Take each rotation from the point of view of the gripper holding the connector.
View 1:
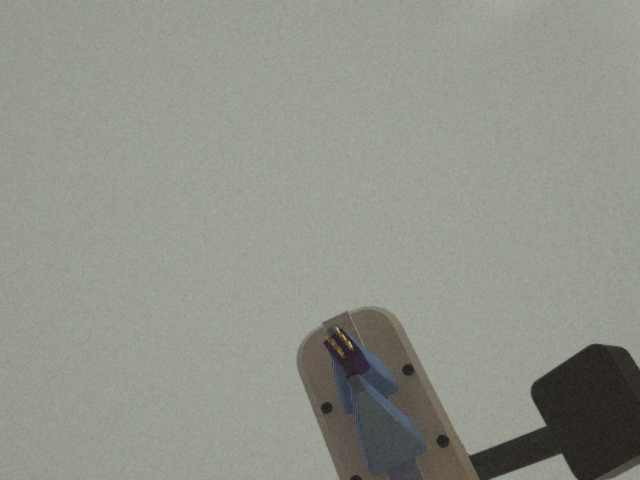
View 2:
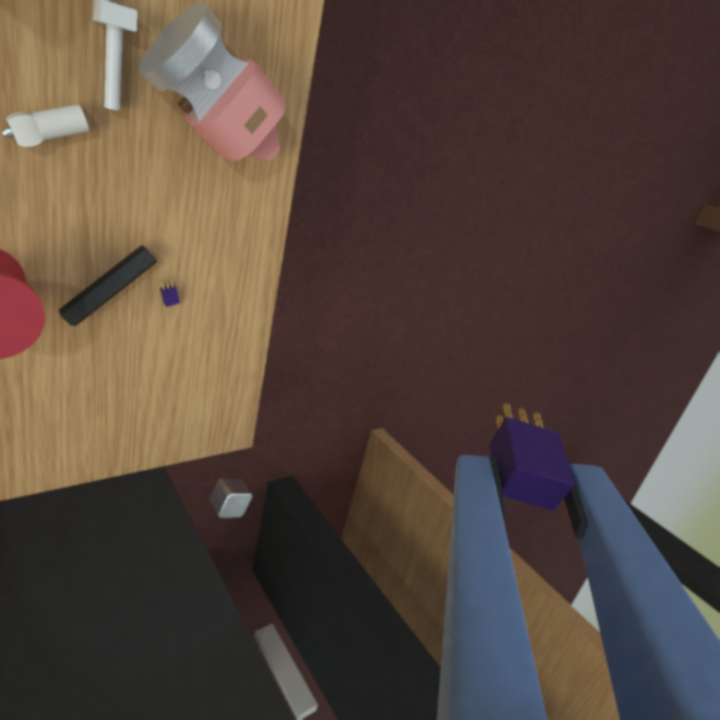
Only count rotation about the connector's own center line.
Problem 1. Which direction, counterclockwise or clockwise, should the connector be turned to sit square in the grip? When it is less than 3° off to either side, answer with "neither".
counterclockwise
